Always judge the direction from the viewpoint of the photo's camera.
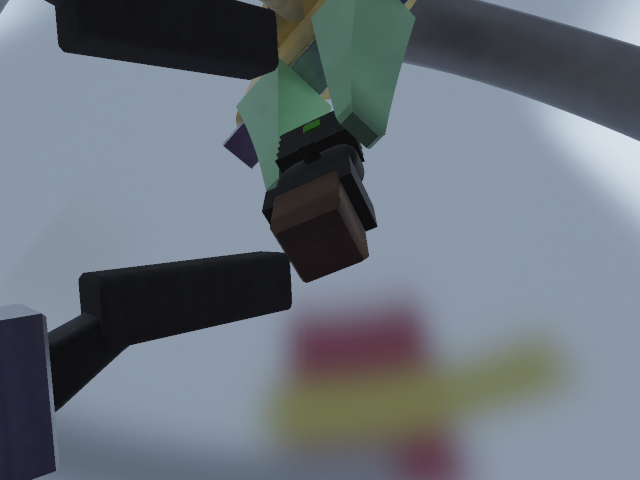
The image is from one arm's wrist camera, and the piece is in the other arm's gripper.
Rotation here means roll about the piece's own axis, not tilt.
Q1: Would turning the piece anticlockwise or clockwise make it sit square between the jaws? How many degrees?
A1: Anticlockwise, 21°
